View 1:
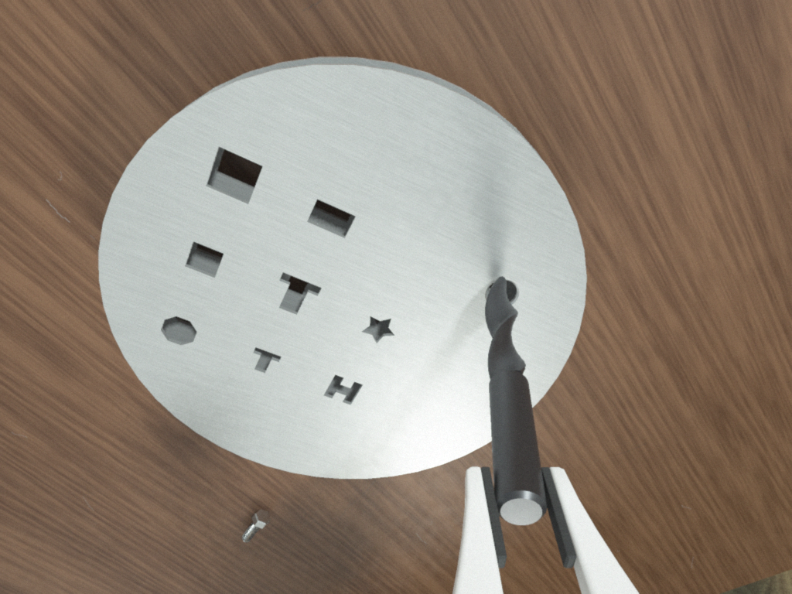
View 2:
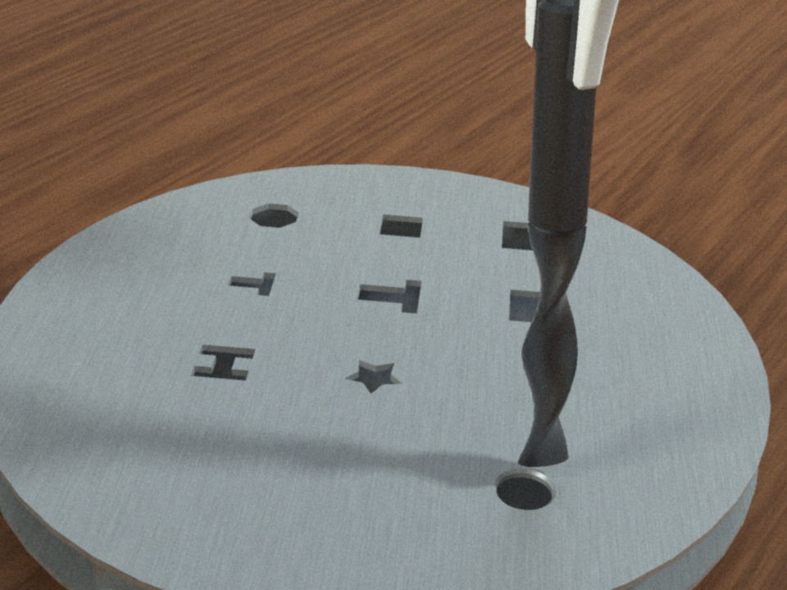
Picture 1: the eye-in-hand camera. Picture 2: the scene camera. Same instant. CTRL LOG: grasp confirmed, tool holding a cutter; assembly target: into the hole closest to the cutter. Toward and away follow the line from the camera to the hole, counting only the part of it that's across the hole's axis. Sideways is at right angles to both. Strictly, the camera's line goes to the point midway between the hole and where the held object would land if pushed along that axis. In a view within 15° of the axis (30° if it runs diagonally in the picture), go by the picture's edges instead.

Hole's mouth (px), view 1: (502, 294)
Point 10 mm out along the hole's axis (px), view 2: (528, 455)
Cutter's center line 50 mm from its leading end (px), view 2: (554, 263)

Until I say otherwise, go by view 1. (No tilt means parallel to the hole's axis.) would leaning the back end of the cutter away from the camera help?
yes

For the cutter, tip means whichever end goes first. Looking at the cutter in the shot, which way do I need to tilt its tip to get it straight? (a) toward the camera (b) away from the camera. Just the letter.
a
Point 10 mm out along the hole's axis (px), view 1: (506, 307)
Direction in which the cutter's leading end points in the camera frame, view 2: [0.00, 0.90, 0.44]
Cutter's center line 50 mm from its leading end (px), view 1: (506, 365)
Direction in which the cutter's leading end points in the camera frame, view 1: [0.11, -0.52, 0.85]

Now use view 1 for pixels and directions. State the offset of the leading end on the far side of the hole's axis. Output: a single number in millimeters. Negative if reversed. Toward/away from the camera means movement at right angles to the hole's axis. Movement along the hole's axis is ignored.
-6.1

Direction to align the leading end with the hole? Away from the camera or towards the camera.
Away
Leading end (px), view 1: (499, 289)
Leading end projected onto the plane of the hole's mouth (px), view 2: (541, 477)
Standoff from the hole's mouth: 5.2 mm
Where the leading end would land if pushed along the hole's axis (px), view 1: (496, 282)
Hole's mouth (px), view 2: (524, 489)
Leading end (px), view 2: (543, 459)

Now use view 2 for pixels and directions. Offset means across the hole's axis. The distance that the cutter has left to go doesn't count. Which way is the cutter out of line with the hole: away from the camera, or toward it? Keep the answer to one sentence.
It is out of line away from the camera.

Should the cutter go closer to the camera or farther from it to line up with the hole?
Closer
